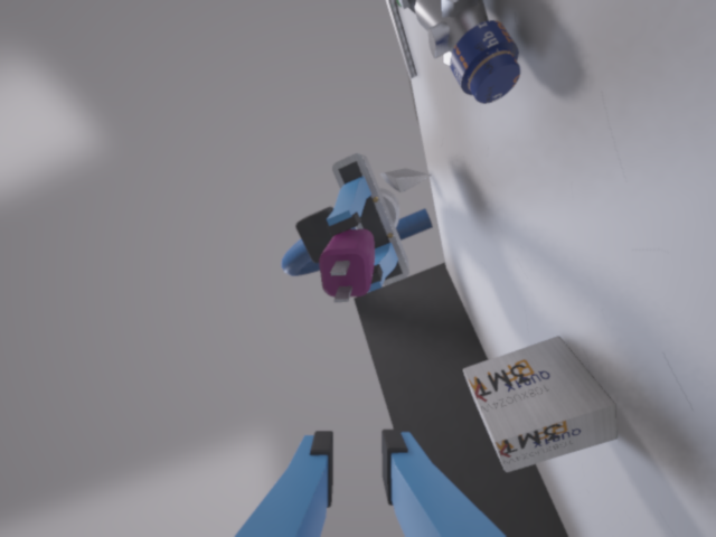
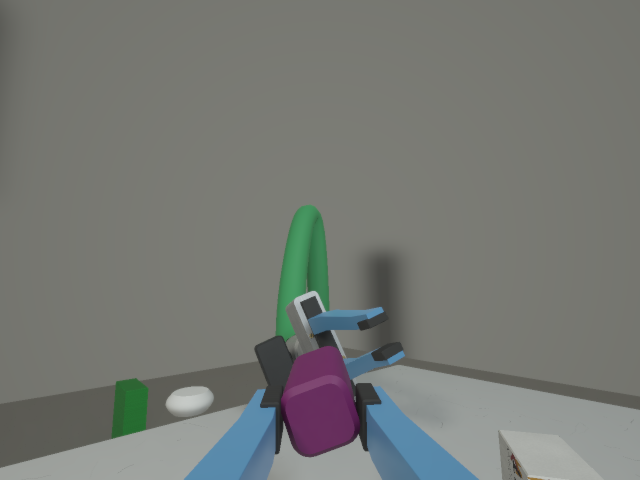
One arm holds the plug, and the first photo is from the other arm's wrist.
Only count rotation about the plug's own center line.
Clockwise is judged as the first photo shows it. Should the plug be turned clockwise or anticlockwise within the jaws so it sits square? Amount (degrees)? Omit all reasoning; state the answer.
19° anticlockwise

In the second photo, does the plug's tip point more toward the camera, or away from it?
Away

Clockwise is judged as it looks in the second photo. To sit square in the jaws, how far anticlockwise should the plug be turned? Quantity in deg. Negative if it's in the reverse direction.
-19
